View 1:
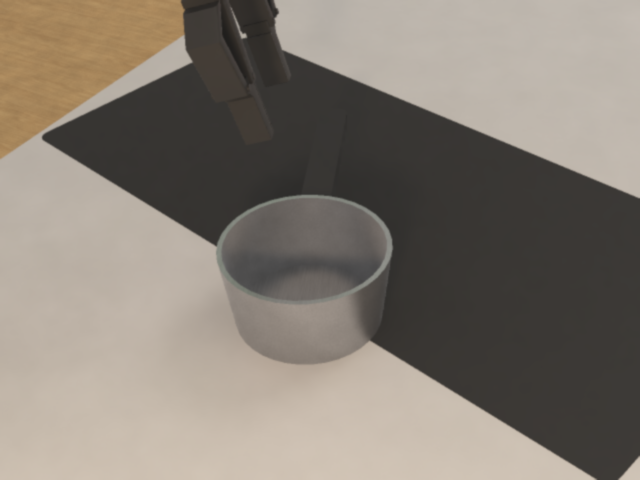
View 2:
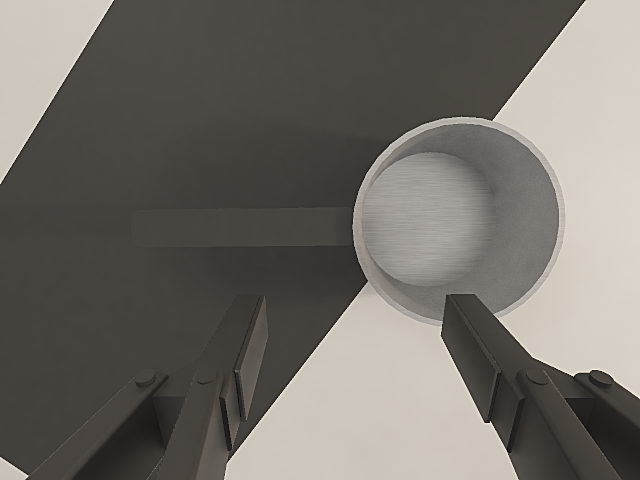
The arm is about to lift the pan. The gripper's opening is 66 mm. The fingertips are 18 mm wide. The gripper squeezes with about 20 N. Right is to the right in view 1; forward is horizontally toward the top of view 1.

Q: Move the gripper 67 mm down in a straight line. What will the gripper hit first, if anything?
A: Nothing
